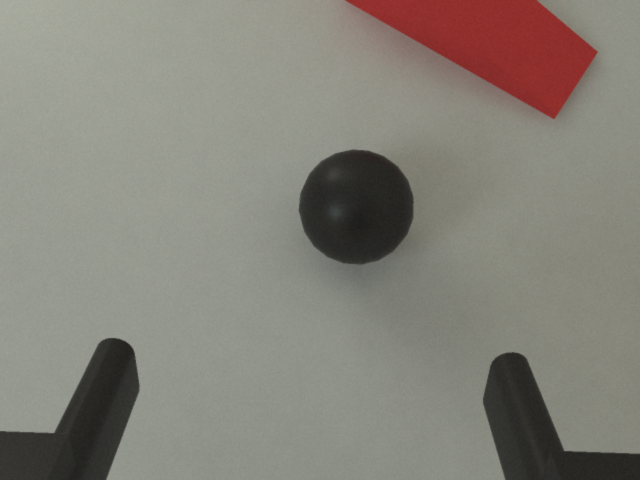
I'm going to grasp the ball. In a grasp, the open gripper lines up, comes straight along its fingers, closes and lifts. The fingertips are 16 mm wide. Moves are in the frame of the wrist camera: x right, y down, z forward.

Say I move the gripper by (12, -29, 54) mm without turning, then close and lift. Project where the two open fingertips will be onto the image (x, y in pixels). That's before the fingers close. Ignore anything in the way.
(234, 227) and (476, 236)

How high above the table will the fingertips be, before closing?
28 mm

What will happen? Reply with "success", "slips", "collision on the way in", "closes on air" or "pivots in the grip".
slips
